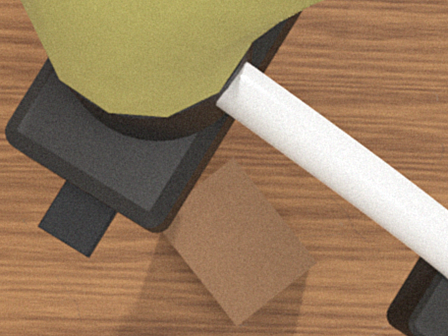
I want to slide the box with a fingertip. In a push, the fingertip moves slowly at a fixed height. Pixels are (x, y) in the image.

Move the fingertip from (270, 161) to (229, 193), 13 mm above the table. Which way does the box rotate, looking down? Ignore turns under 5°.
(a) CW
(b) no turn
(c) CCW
c
